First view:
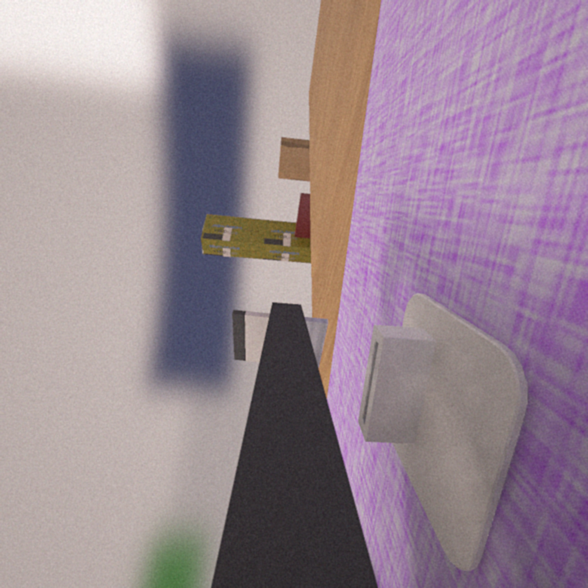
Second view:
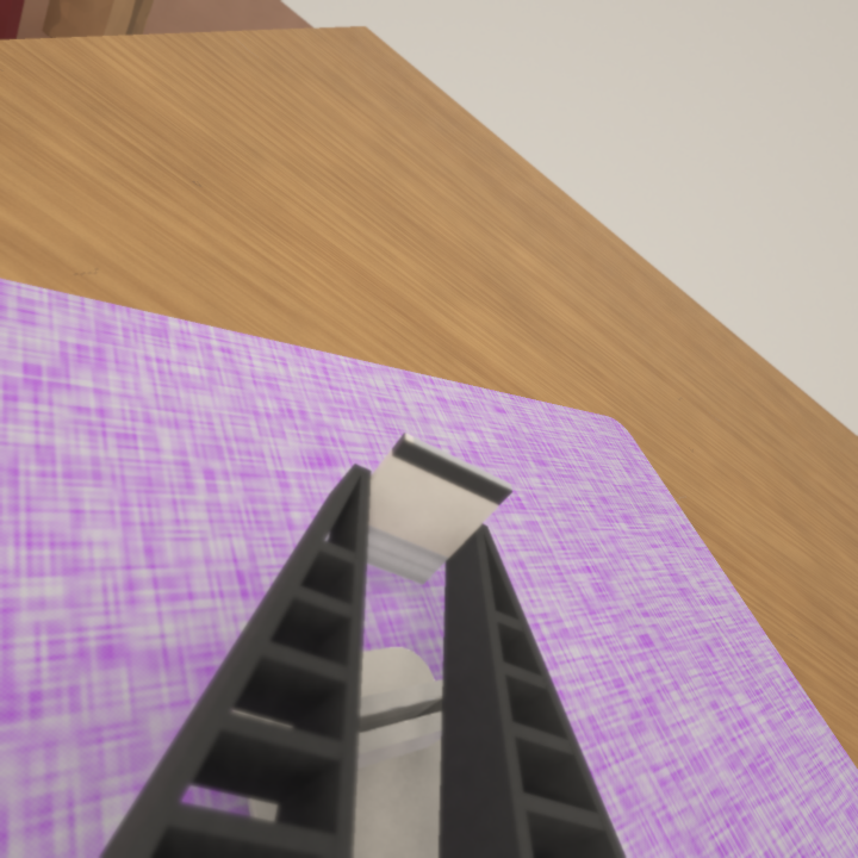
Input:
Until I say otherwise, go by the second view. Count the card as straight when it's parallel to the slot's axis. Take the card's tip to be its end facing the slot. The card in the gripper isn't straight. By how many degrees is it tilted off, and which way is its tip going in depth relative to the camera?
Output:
1.8°, tip toward the camera
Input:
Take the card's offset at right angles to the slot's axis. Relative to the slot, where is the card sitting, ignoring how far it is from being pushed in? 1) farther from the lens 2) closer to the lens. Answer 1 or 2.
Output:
1
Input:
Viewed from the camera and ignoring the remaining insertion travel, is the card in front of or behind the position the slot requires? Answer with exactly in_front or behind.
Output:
behind
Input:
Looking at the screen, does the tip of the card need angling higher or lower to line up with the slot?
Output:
Higher
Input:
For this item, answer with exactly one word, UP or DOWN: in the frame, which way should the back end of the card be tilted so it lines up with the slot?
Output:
DOWN
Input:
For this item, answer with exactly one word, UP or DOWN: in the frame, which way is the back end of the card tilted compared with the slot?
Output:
UP
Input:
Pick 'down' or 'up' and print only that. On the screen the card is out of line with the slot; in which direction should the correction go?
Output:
down
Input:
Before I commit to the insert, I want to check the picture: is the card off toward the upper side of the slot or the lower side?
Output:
It's off toward the upper side in the picture.
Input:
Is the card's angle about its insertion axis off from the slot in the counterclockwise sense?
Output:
No.
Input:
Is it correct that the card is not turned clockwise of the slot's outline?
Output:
No
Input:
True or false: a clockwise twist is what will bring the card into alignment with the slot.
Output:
False
